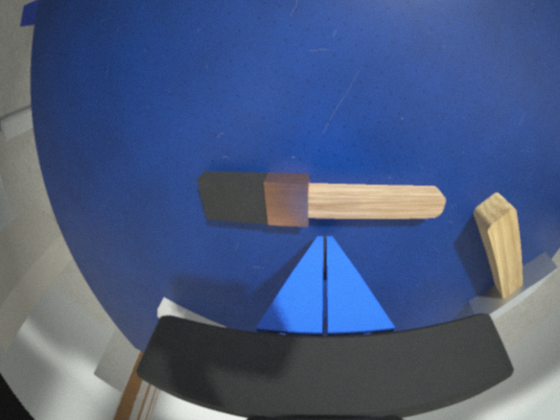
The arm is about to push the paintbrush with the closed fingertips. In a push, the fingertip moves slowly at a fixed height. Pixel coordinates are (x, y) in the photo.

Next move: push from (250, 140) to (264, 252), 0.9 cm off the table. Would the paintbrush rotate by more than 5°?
Yes
